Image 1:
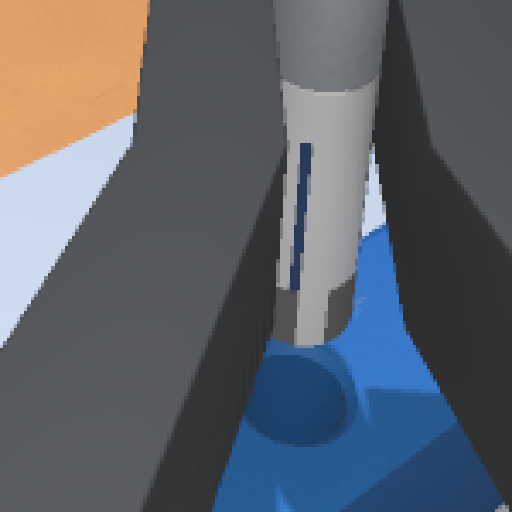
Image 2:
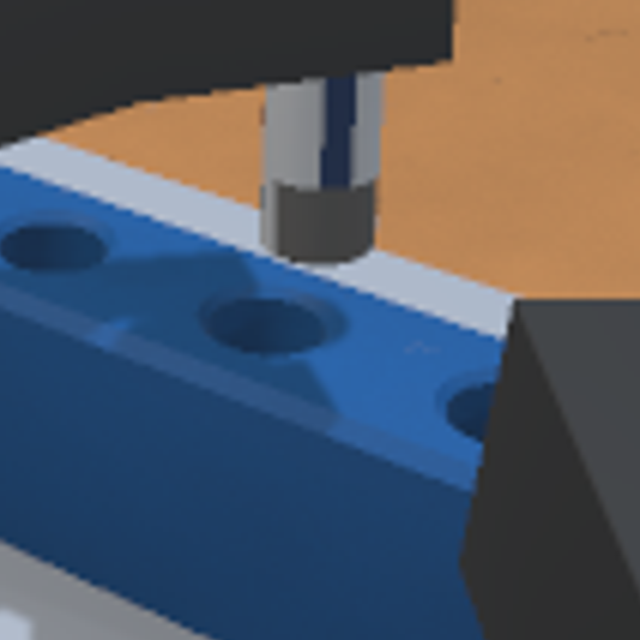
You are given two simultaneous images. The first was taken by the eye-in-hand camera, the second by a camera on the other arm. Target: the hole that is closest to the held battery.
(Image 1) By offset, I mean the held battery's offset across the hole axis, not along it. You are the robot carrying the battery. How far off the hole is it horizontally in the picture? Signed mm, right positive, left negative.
-1.2 mm
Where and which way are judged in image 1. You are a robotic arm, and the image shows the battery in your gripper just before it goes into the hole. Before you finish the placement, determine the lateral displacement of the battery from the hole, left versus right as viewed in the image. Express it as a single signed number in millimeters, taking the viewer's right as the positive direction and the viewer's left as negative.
-1.2 mm
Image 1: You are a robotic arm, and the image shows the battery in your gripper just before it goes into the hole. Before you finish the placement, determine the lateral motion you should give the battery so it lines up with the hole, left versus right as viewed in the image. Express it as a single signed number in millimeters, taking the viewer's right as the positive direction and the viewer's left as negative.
+1.2 mm
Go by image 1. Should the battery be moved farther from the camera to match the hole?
No
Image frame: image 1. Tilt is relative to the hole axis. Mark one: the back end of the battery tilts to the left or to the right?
left
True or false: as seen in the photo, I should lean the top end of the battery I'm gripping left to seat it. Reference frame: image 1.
False
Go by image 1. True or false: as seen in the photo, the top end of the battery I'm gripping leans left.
True
